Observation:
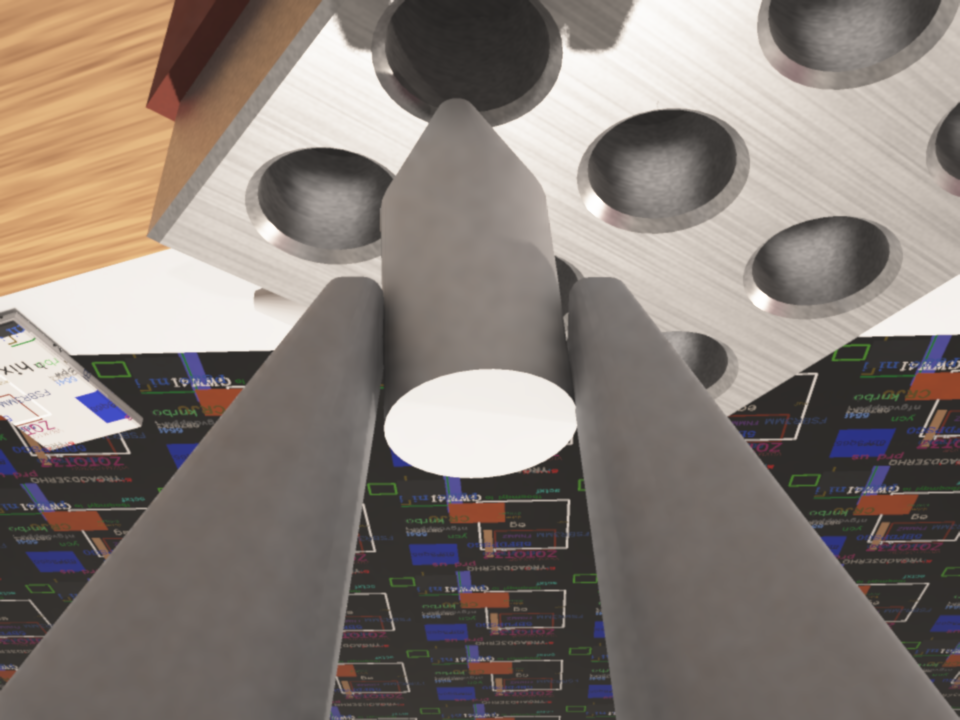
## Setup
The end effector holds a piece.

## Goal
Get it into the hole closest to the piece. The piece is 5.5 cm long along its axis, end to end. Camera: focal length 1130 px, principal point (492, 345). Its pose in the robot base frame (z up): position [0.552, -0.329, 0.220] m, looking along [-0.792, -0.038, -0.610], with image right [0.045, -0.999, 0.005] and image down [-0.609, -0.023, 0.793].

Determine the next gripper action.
Swing the piece's tail end 4.0° left, pivoting on its leading end. Shift the piece 1.5 mm right and 9.3 mm to the near side. Then slide it straight in.
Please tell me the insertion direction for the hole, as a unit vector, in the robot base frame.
[0.00, 0.00, -1.00]
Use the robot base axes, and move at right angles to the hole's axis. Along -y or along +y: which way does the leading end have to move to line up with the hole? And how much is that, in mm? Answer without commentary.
-y, 1.4 mm
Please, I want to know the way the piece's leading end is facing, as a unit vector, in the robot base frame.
[-0.01, 0.07, -1.00]
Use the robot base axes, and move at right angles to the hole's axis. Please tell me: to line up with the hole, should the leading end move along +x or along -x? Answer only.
+x
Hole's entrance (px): (467, 56)
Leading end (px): (455, 113)
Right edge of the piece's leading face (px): (475, 113)
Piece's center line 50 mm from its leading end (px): (478, 390)
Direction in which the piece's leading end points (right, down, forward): [-0.07, -0.79, 0.61]
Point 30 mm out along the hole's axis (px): (465, 209)
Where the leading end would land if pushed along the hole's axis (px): (456, 107)
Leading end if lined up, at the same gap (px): (467, 62)
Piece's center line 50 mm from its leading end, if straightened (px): (449, 391)
